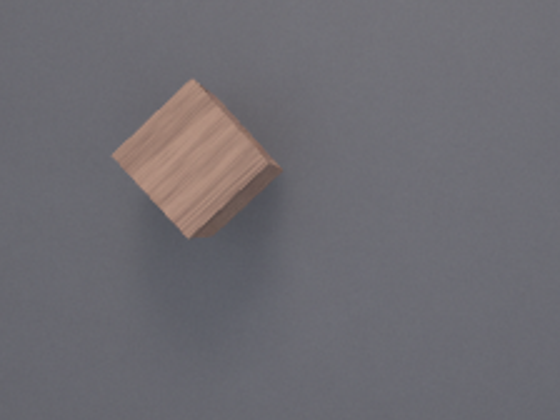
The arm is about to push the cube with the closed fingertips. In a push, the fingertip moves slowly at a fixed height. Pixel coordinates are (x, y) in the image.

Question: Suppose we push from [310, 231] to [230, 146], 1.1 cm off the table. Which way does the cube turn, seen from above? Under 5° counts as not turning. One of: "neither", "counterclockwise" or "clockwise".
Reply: counterclockwise
